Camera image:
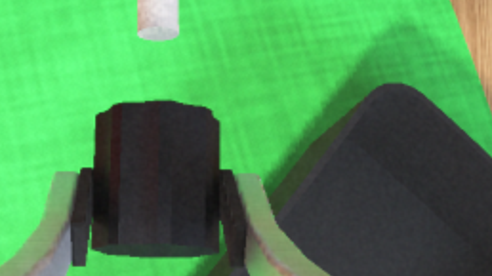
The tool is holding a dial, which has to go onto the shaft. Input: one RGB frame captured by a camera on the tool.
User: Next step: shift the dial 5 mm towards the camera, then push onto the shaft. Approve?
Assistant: Not yet. Tilt the dial's back end 3° away from the camera, pivoting on its leading end. Then make that move, and push it straight on.
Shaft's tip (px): (158, 34)
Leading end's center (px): (157, 117)
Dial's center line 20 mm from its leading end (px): (155, 245)
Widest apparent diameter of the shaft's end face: 41 px
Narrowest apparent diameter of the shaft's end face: 14 px
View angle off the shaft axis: 70°
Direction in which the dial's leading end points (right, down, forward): [0.03, -0.98, 0.18]
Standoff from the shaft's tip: 12 mm
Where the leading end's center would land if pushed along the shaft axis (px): (157, 44)
